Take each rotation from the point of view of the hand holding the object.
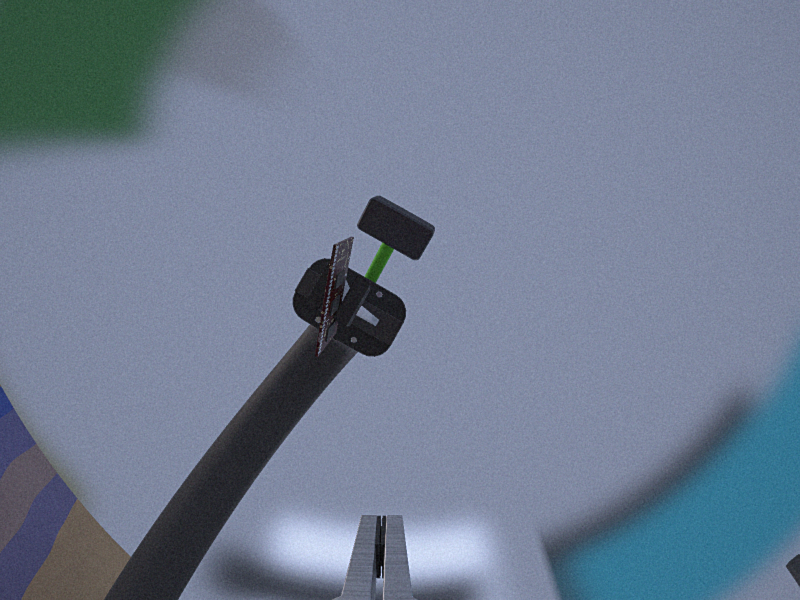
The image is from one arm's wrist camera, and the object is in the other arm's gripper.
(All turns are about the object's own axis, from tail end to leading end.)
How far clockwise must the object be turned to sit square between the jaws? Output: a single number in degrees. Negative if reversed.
-17

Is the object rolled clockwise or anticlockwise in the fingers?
Clockwise
